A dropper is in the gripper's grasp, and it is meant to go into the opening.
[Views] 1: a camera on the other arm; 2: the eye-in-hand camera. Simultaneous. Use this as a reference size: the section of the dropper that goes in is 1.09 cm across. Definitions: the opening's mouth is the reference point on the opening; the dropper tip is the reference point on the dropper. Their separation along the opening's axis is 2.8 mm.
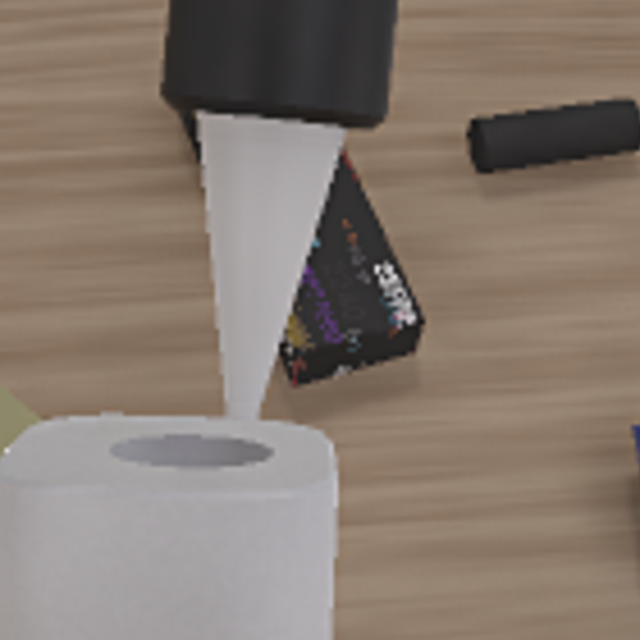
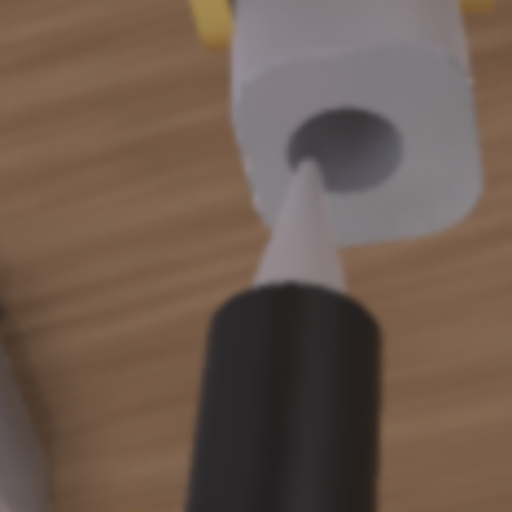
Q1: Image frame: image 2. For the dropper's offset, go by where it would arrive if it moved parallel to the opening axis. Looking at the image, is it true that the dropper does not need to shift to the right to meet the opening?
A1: No

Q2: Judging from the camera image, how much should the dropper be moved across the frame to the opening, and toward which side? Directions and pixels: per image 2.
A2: 4 mm toward the right

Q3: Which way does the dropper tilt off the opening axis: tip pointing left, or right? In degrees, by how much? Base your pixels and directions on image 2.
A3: 5° right

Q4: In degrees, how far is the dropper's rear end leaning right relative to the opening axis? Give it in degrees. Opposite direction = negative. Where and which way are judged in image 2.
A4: -5

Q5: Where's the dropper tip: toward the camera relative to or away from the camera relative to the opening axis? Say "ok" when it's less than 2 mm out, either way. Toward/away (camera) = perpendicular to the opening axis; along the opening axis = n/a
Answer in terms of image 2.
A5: ok

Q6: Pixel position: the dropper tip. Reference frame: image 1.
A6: (241, 418)

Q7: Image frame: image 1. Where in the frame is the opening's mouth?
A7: (191, 450)

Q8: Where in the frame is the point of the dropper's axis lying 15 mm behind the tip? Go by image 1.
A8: (262, 216)

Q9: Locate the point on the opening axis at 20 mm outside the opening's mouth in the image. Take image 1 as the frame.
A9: (196, 183)

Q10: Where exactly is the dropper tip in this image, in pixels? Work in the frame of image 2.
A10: (309, 167)

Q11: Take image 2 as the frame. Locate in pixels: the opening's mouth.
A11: (345, 152)

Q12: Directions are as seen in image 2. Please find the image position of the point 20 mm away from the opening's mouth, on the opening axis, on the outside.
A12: (354, 295)

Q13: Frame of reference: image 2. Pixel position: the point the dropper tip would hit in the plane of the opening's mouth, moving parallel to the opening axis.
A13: (308, 148)

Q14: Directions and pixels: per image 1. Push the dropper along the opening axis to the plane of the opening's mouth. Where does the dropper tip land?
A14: (240, 455)

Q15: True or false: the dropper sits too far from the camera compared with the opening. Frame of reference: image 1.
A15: False

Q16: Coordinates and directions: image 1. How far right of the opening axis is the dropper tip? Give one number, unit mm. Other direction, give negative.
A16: +4
